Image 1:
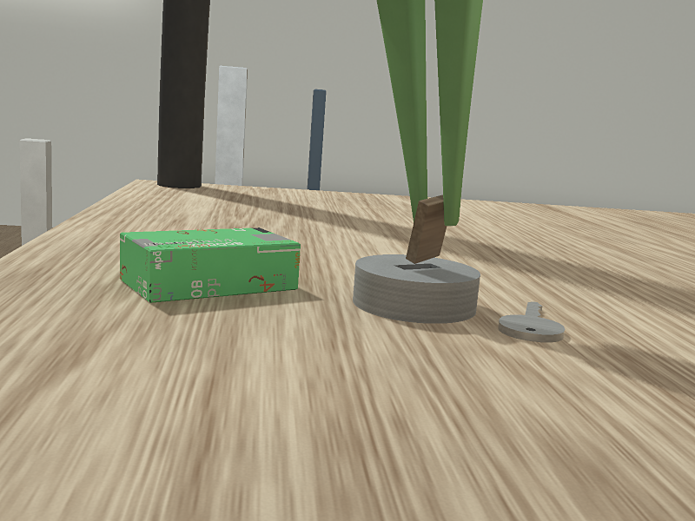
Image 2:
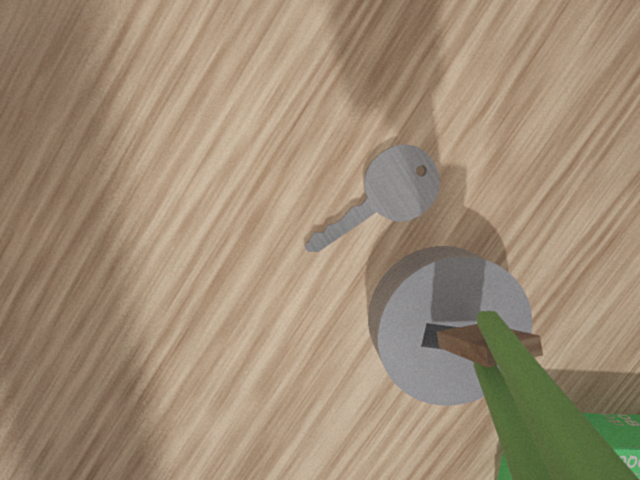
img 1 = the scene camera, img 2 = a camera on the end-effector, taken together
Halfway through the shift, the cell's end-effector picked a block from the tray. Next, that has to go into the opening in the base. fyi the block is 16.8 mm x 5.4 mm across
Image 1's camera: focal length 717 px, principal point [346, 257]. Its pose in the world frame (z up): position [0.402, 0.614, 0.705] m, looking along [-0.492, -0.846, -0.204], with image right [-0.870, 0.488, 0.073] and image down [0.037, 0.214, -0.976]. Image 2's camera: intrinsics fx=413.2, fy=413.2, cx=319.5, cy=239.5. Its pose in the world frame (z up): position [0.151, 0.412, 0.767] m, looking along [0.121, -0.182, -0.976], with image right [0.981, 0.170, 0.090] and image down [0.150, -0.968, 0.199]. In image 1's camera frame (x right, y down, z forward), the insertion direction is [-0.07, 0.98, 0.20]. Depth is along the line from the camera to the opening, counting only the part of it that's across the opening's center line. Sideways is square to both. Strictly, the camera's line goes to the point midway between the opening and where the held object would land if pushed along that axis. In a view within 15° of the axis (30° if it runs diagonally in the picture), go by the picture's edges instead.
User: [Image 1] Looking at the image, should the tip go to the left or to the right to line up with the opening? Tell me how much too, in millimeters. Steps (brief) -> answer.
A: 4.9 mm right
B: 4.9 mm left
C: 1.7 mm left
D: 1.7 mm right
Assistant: Tip at [422, 257], opening at [417, 266]
Gap along the axis ≈ 4.9 mm
Pushed straight in, it lands at [421, 268]
Its miss has a component of 3.9 px to the right
Scale that way ≈ 2.28 px/mm
Offset = 3.9 / 2.28 = 1.7 mm
=> C
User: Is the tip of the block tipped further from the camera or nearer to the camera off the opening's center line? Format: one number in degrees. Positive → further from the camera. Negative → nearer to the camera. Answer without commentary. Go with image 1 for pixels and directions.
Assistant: 15
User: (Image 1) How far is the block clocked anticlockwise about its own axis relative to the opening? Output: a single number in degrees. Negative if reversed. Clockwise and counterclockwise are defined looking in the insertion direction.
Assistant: 16
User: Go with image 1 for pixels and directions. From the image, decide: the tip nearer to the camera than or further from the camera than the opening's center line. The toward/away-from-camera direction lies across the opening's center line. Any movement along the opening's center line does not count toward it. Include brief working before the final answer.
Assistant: Image 1: tip at [422, 257], opening at [417, 266]
Image 2: tip at [461, 335], opening at [451, 338]
Let g be the gap along the axis, d the offset away from image 1's camera, and s the offset to the right in image 1
s ≈ 1.7 mm
In image 1 it looks 4.1 mm out along the axis: 0.98 g + 0.21 d = 4.1
In image 2 it looks 3.1 mm across the axis (right is positive): -1.0 d - 0.02 s = 3.1
Solving: g = 4.9 mm, d = -3.1 mm
=> Nearer
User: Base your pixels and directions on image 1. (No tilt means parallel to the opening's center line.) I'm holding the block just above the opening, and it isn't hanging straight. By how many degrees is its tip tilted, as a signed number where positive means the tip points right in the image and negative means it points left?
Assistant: -7°
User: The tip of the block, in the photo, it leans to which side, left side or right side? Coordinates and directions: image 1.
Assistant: left
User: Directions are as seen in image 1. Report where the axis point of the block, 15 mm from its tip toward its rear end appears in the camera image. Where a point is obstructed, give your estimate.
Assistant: [430, 226]
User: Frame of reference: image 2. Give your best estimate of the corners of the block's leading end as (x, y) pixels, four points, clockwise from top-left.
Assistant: [436, 331], [482, 322], [485, 338], [439, 347]
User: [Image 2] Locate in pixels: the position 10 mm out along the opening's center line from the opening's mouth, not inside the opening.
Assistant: [463, 351]
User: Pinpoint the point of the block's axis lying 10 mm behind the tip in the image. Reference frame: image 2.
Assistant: [477, 340]
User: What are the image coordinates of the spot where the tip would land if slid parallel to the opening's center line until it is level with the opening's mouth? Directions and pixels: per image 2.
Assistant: [455, 329]
